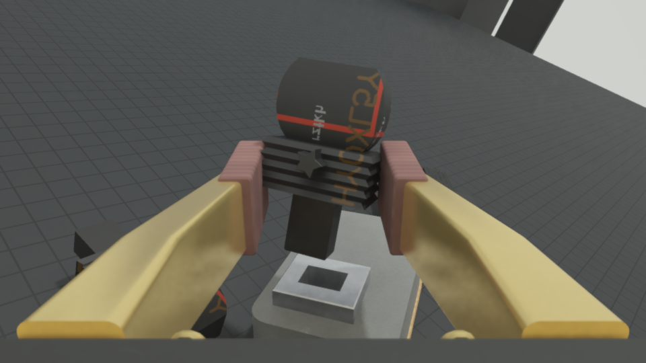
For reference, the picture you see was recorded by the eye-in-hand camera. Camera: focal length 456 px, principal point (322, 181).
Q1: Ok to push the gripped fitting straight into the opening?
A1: Not yet. Tilt the gripped fitting's rear end 9° to the left and 15° toward the viewer, pivoting on its tip. Shift the gripped fitting 4.8 mm to the right and 2.8 mm away from the viewer. Then guide it straight in.
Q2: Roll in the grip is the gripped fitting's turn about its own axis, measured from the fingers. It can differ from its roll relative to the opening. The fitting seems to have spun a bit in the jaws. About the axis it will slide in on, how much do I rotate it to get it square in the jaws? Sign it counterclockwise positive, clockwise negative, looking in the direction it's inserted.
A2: 17°
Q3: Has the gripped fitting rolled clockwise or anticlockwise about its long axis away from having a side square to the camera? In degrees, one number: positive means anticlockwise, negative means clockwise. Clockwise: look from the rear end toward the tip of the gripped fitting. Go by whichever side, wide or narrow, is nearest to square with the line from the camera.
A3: -15
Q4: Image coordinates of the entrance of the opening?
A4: (323, 277)
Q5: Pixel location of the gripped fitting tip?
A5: (309, 251)
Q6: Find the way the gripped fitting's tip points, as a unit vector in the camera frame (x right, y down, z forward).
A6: [-0.17, 0.97, 0.16]
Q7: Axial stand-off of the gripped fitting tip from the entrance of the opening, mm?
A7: 12.4 mm
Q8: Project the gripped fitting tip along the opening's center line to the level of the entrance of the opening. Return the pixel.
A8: (309, 282)
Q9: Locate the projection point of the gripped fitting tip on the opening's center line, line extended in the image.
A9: (323, 246)
